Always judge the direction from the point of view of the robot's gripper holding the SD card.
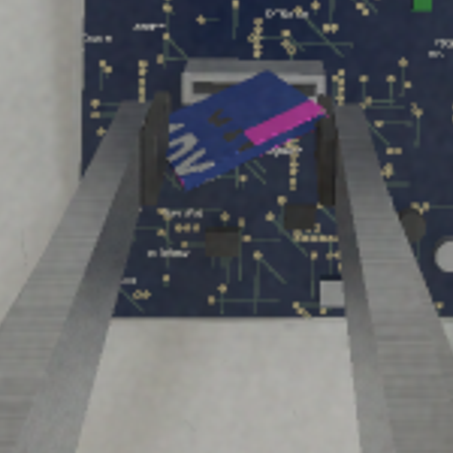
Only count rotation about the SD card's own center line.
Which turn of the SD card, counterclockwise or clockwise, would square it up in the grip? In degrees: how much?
22° clockwise
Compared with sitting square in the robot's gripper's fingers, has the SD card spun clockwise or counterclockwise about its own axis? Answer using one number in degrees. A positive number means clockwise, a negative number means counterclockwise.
-22
